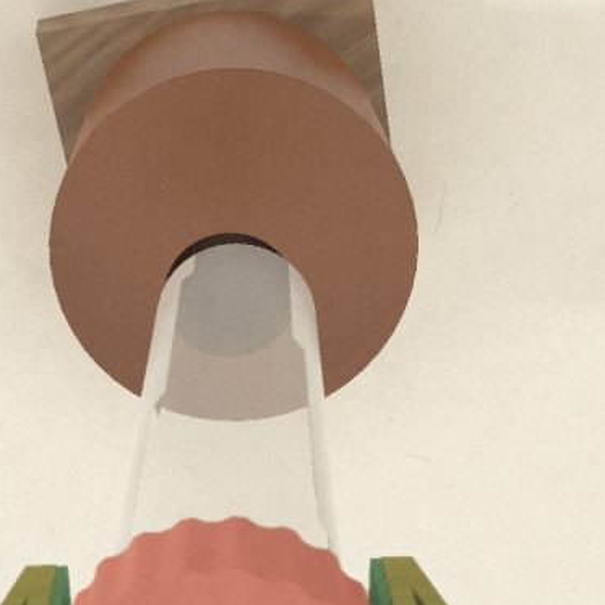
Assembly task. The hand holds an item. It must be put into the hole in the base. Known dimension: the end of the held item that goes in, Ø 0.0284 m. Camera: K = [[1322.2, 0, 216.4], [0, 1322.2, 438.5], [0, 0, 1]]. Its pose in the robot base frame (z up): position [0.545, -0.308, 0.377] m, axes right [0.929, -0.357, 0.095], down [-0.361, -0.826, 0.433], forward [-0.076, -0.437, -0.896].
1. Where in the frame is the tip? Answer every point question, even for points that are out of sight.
(236, 317)

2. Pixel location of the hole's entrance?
(229, 296)

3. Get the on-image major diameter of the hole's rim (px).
133 px

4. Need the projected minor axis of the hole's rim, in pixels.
124 px

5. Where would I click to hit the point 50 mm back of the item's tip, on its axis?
(231, 444)

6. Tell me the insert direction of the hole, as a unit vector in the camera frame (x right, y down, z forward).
[0.00, -0.45, 0.89]

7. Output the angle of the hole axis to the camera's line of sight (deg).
21°

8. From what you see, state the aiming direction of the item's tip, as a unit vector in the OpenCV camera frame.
[0.03, -0.45, 0.89]

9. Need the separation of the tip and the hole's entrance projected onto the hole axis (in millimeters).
54 mm

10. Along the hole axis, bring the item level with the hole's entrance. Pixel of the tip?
(233, 226)

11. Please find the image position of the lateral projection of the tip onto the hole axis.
(232, 398)

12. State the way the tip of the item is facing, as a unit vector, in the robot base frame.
[0.12, -0.03, -0.99]

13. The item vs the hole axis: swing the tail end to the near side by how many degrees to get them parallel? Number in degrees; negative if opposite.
0

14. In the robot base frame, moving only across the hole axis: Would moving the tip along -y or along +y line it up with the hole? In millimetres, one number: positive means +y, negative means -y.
-15

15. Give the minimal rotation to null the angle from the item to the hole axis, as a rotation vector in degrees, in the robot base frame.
[0, 2, 0]

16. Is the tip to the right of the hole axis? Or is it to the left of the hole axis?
Right

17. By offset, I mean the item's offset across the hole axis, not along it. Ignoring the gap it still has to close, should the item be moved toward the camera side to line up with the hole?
No

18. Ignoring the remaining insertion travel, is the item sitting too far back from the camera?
No.

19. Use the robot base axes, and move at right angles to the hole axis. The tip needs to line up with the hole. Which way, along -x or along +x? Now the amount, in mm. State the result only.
-x, 6 mm

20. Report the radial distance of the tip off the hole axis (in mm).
16 mm
